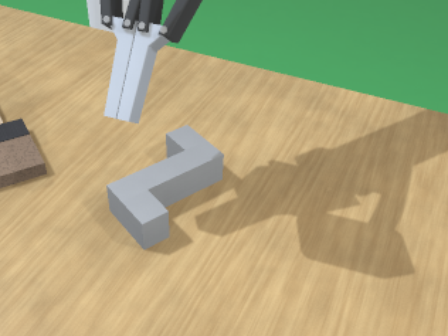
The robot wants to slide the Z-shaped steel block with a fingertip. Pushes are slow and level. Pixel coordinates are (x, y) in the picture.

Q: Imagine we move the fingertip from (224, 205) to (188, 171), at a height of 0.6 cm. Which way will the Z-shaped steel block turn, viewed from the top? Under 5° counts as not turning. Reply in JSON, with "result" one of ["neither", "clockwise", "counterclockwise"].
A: {"result": "counterclockwise"}
